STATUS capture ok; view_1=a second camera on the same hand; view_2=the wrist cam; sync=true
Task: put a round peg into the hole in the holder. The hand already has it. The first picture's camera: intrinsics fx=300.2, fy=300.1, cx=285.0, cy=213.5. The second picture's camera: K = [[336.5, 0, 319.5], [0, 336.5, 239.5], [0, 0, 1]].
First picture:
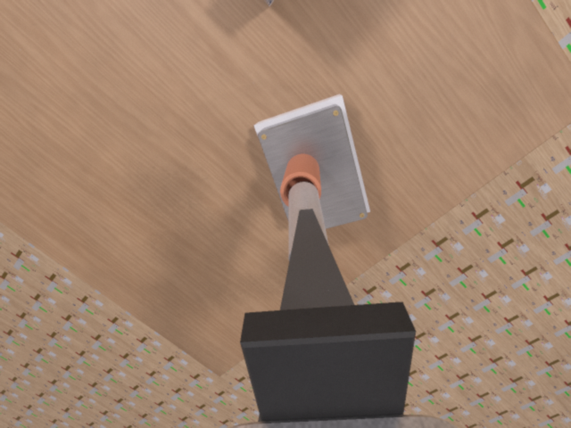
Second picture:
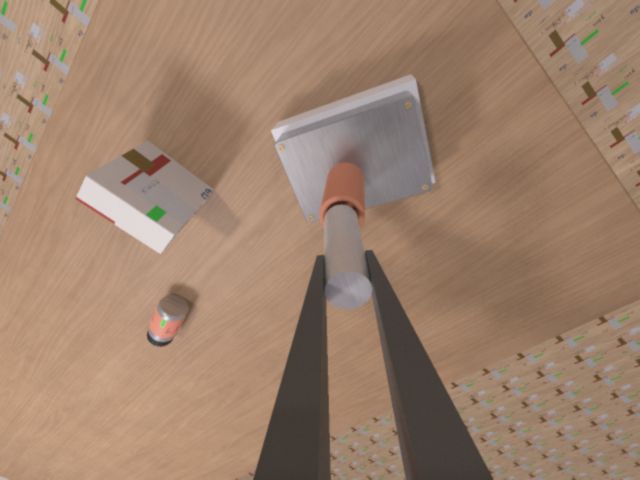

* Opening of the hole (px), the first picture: (300, 192)
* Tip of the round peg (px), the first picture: (303, 195)
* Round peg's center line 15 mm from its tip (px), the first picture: (304, 205)
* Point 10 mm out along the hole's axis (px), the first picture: (300, 196)
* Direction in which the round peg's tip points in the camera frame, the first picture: [0.01, -0.49, 0.87]
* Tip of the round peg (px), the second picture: (341, 220)
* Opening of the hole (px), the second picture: (342, 217)
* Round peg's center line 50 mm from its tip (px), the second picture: (345, 262)
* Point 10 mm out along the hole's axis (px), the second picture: (341, 224)
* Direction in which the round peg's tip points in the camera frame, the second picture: [0.01, -0.49, 0.87]
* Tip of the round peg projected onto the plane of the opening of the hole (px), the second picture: (341, 213)
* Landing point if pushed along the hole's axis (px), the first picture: (303, 191)
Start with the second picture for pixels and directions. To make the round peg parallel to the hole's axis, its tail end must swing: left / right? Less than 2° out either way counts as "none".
Left
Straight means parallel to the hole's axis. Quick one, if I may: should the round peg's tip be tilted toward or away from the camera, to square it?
Toward
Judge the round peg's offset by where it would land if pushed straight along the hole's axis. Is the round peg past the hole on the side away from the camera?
No
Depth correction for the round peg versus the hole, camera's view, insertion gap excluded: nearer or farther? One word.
farther
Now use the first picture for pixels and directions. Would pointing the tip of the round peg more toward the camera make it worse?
Yes
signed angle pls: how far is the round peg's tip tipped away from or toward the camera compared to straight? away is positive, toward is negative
-5°
